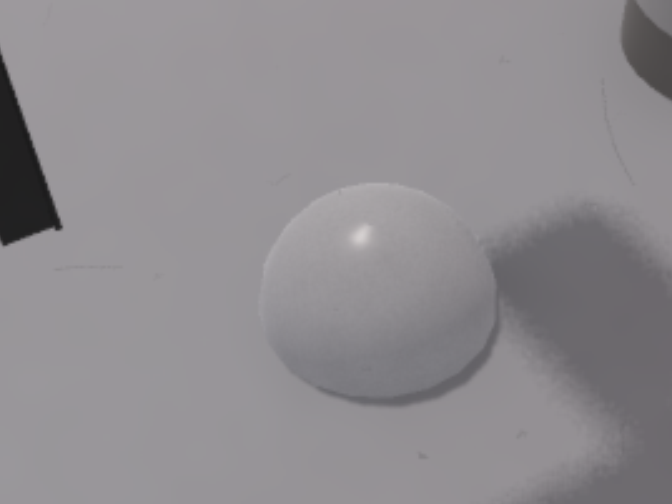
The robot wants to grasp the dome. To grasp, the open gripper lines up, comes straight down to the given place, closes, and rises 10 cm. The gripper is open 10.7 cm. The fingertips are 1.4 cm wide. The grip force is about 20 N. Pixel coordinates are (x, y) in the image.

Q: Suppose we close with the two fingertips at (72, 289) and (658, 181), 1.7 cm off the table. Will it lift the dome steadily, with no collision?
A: No.
